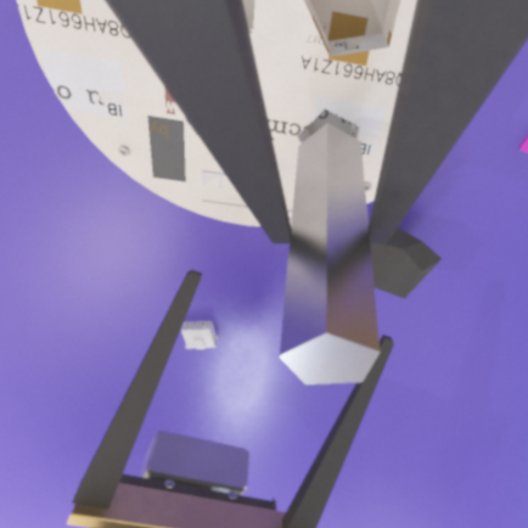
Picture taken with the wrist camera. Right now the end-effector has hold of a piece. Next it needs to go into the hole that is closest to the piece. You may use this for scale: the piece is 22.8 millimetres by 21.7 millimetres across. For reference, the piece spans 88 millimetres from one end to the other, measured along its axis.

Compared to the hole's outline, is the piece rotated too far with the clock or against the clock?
with
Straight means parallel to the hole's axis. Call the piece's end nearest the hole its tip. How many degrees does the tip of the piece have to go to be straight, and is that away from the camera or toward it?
7°, away from the camera
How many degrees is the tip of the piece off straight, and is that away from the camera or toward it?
7°, toward the camera
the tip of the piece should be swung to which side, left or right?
left
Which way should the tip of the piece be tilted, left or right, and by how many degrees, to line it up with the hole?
Left, 2 degrees
